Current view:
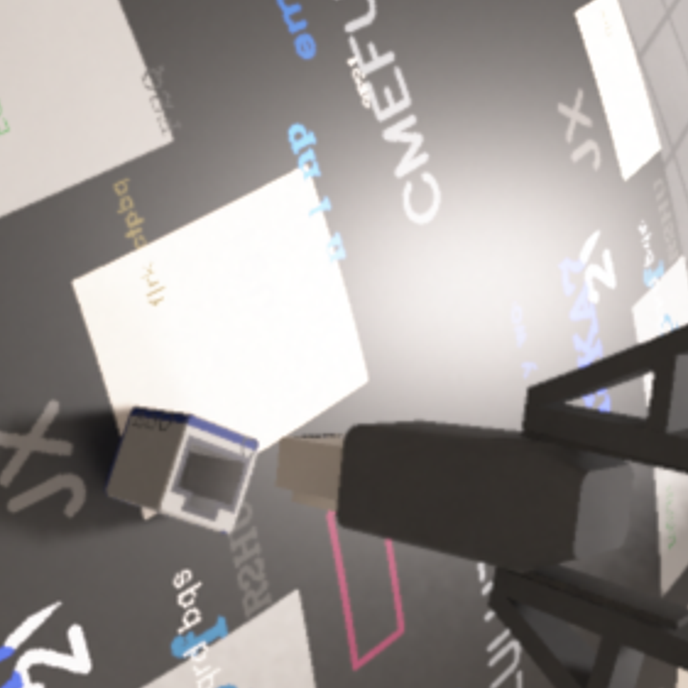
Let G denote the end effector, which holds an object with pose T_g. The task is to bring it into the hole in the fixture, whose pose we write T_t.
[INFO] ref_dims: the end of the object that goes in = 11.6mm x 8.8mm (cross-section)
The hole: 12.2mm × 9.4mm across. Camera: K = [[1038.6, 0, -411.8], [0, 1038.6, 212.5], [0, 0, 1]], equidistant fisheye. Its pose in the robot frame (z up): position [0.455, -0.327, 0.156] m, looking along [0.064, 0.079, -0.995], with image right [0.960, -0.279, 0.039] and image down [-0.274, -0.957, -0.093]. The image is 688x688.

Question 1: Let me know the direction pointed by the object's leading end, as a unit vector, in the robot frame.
[0.01, 0.01, -1.00]
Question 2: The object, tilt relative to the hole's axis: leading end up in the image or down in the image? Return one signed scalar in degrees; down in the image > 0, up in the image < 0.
-0.6
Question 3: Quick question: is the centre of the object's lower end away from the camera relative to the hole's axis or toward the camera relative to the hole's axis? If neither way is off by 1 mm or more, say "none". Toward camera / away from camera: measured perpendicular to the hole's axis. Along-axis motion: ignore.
Toward
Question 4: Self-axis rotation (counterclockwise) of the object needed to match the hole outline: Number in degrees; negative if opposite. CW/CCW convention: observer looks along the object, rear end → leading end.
-17.4
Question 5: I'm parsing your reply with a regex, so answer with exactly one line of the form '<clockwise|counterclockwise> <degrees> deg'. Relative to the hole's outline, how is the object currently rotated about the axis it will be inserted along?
counterclockwise 17.4 deg
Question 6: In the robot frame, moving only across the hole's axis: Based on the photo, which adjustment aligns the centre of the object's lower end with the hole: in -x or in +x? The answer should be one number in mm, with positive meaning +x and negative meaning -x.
+2.0
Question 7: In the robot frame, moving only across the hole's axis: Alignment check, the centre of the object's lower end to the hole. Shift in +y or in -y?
-y
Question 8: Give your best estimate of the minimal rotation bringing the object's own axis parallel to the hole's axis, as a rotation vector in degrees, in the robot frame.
[-1, 0, 0]
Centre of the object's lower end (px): [307, 459]
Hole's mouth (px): [211, 474]
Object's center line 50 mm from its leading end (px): [604, 511]
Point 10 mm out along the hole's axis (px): [249, 483]
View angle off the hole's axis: 37.7°
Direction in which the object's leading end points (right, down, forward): [-0.04, 0.08, 1.00]
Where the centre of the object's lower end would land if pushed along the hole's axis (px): [194, 439]
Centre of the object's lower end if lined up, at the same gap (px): [324, 499]
